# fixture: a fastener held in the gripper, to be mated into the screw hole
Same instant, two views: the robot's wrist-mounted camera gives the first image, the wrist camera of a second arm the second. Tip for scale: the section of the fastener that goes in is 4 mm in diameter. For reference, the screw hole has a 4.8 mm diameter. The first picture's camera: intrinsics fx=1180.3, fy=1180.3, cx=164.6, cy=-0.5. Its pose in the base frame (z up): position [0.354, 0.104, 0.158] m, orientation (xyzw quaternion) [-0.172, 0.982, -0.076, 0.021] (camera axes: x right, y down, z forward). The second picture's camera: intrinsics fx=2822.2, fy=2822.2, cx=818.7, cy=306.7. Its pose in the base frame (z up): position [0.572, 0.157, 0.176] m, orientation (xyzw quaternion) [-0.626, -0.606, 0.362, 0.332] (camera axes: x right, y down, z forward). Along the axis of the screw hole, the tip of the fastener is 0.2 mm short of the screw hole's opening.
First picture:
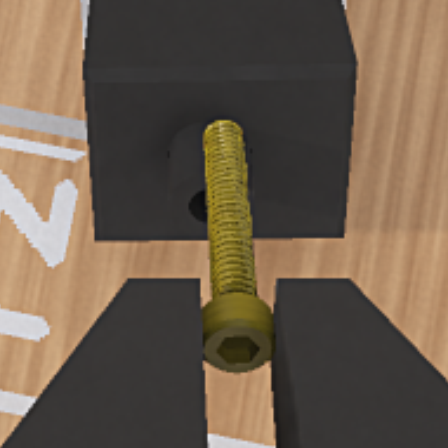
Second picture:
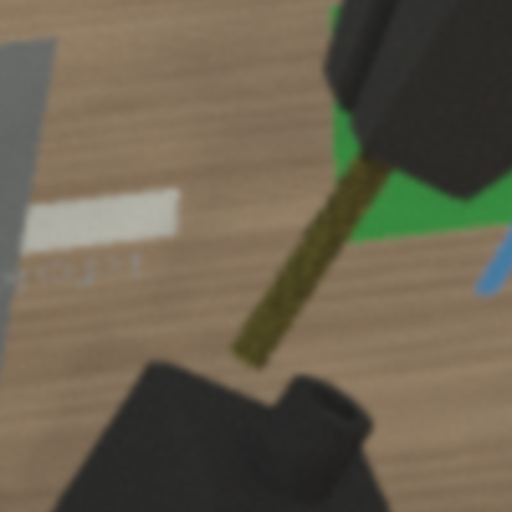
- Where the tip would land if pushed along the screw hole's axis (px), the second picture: (244, 359)
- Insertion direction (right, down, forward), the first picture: [0.00, -0.52, 0.85]
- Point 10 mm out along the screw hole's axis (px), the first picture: (215, 275)

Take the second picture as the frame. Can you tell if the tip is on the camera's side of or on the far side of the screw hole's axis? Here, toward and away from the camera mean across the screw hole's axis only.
Camera's side

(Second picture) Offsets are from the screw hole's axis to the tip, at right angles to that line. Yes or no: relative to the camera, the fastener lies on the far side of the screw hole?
No
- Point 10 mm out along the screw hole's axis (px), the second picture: (390, 318)
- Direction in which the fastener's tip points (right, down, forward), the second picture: [-0.57, 0.80, 0.21]
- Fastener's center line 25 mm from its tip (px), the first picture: (236, 324)
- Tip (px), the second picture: (245, 358)
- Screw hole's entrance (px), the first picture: (211, 206)
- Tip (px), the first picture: (223, 134)
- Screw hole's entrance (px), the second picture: (333, 403)
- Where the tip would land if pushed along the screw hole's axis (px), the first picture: (223, 133)

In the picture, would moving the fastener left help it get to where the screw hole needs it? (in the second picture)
No

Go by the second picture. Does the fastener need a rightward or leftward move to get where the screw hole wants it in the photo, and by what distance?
Rightward, 9 mm

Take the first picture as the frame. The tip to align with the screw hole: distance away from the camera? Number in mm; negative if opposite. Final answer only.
9
